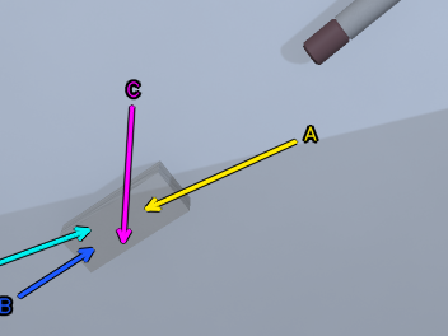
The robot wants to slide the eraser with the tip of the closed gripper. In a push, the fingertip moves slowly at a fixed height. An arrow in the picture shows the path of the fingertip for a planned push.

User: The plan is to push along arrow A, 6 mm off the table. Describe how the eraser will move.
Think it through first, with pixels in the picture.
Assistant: The push goes from (295, 141) to (147, 208).
In the picture, it goes mostly left.
The center of mass is at (124, 218).
The push's line passes through the center of mass.
Pushing left, through the center of mass, slides it with almost no turn.
Answer: It slides along with almost no turn.
